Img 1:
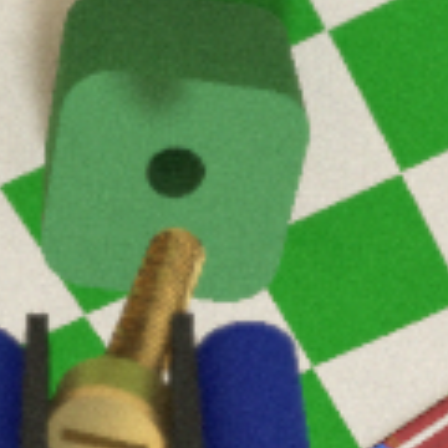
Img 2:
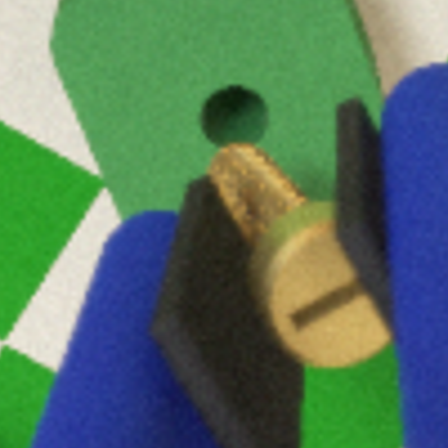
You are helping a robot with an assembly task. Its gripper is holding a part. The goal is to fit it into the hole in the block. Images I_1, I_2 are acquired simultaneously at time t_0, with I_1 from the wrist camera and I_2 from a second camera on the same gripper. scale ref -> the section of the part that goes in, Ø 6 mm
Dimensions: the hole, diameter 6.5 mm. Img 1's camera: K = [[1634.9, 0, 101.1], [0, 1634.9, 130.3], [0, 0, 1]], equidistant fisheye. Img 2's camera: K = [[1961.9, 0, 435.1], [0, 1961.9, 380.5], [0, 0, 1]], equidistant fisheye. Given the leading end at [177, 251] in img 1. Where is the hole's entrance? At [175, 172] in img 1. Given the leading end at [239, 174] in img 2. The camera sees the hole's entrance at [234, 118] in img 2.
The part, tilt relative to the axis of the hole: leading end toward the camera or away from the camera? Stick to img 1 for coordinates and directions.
Away
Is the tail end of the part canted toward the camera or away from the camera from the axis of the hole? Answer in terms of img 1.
Toward
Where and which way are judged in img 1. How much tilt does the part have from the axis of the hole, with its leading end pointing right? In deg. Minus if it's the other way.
+13.8
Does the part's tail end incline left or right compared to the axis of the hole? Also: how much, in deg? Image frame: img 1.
Left, 13.8 deg
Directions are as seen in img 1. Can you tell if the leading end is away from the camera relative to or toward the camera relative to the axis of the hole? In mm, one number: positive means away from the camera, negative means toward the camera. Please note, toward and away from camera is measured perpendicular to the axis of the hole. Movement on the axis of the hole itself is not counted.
+0.2
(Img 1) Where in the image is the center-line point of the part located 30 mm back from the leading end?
[108, 433]
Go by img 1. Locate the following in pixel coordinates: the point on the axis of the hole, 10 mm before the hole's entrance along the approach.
[179, 222]
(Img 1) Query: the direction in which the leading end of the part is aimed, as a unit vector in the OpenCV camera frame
[0.23, -0.46, 0.85]
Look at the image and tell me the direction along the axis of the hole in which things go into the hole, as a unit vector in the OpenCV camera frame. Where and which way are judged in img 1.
[-0.01, -0.49, 0.87]
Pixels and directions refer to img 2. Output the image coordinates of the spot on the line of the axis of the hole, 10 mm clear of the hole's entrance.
[235, 158]
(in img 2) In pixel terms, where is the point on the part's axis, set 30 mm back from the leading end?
[335, 290]
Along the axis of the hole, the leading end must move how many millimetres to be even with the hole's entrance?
15.0 mm
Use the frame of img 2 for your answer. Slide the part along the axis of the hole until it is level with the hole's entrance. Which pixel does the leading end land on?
[237, 113]
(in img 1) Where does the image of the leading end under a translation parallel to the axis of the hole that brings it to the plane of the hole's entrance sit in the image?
[170, 175]
